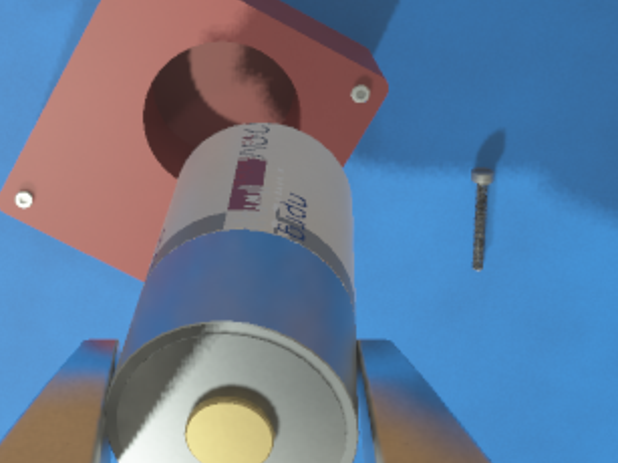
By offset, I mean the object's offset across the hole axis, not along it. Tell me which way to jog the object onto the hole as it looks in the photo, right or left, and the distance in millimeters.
Left, 8 millimeters

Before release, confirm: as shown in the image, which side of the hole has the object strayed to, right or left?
Right

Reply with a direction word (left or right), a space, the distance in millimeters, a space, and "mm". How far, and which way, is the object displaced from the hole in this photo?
right 8 mm

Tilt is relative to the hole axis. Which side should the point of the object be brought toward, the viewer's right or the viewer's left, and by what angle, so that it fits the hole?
The viewer's left, 6°

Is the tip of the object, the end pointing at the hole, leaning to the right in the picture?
Yes

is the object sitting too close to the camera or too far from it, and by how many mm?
too far from the camera, 4 mm

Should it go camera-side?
Yes.

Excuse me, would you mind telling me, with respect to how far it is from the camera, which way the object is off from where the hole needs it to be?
Too far from the camera

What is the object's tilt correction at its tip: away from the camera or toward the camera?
The tip needs 7° away from the camera.

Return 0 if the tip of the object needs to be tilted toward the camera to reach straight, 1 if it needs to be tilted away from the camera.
1
